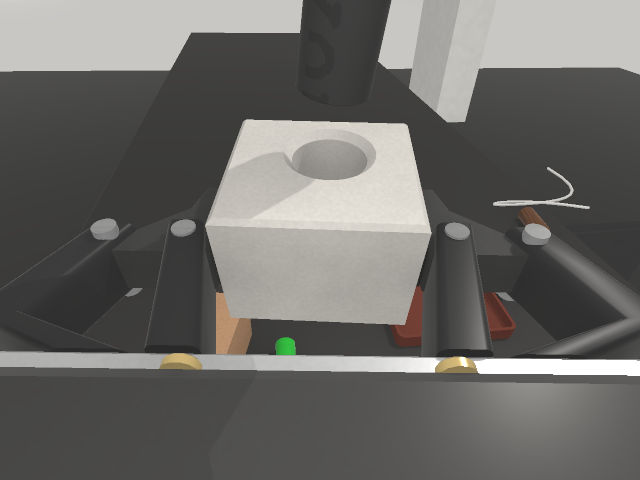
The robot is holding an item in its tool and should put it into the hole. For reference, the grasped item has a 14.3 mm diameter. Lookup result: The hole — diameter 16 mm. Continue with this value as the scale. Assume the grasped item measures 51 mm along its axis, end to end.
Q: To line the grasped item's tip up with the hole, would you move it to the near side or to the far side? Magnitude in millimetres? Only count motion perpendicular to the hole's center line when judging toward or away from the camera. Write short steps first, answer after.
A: Leading end at (332, 90), hole at (329, 152)
Gap along the axis ≈ 12.4 mm
Pushed straight in, it lands at (331, 148)
Its miss has a component of 4.4 px to the far side
Scale that way ≈ 2.59 px/mm
Offset = 4.4 / 2.59 = 1.7 mm
Final answer: near side, 1.7 mm

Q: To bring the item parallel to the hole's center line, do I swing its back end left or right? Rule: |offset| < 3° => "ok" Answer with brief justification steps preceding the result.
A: Leading end at (332, 90)
10 mm back along its center line: (341, 33)
If it were straight, that would be at (334, 33)
The difference has a component of 7.1 px right
At about 5.82 px/mm, that's 7.1 / 5.82 = 1.2 mm
Its back end leans asin(1.2 / 10) = 7° that way, so its leading end points left
Final answer: left

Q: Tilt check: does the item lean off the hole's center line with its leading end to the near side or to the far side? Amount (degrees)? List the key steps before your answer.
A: If it were straight, the item would be seen about 66° from end-on
It's seen about 68° from end-on
Its back end leans 68 - 66 = 2° to the far side, so its leading end points to the near side
Final answer: near side, 2°

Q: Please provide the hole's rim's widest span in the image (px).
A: 76 px

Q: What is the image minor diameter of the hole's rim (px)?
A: 42 px

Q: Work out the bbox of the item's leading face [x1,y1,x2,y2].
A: [295, 76, 369, 107]

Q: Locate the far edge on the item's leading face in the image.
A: (333, 76)

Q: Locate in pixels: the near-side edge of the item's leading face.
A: (332, 106)

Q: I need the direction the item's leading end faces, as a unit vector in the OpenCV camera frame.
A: [-0.13, 0.72, 0.68]
